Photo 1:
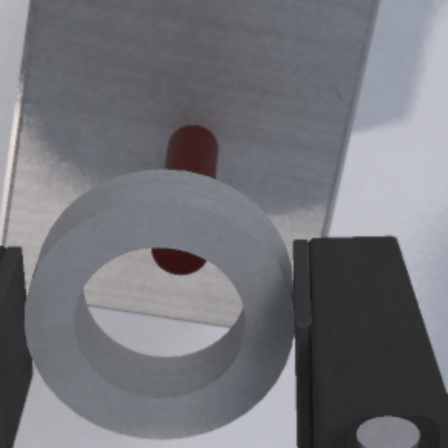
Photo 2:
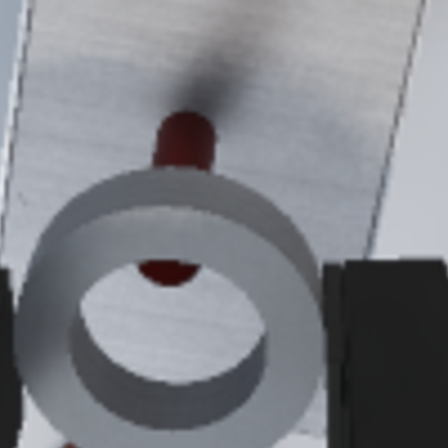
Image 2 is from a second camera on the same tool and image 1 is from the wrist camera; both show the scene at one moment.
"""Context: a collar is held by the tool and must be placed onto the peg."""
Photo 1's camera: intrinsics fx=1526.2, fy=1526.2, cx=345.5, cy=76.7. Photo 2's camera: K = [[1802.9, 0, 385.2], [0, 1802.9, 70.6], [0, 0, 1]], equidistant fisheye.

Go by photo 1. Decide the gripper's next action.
It's lined up and straight, so slide it straight on.
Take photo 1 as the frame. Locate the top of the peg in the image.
(180, 249)
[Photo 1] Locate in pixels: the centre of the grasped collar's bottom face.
(165, 285)
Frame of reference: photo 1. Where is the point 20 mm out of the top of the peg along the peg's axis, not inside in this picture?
(168, 348)
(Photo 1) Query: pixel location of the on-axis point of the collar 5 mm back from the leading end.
(162, 310)
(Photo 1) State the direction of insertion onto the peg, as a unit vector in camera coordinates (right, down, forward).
[-0.04, -0.35, 0.93]
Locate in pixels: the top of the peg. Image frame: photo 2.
(168, 256)
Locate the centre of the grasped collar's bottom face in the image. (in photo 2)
(174, 301)
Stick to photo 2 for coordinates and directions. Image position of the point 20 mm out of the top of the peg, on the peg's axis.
(151, 371)
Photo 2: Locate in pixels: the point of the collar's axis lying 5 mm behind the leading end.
(170, 330)
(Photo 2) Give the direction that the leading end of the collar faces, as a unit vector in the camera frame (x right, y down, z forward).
[-0.04, -0.37, 0.93]
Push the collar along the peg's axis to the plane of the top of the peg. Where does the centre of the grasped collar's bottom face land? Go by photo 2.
(180, 258)
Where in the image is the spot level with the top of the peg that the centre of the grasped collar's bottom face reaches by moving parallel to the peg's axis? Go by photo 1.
(170, 248)
